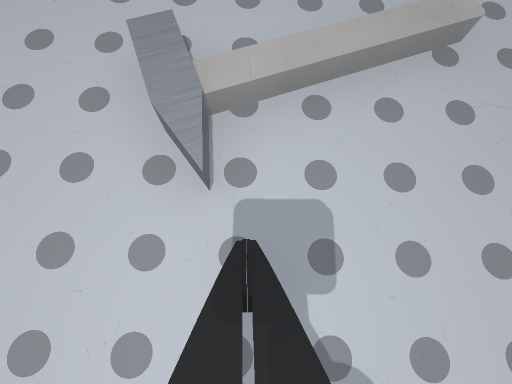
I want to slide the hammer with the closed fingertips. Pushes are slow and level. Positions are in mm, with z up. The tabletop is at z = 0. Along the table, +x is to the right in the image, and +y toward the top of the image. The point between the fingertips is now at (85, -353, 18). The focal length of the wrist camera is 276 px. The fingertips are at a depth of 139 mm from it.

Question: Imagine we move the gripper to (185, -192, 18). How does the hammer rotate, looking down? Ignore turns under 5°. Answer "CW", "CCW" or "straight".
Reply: CCW

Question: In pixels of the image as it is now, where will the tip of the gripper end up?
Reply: (390, 17)

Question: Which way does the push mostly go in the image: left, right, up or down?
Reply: up

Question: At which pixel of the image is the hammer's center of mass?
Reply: (194, 82)

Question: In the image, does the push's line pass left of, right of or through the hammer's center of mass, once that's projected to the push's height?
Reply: Right of it

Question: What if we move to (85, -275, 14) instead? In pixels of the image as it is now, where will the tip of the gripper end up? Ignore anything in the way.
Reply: (247, 118)
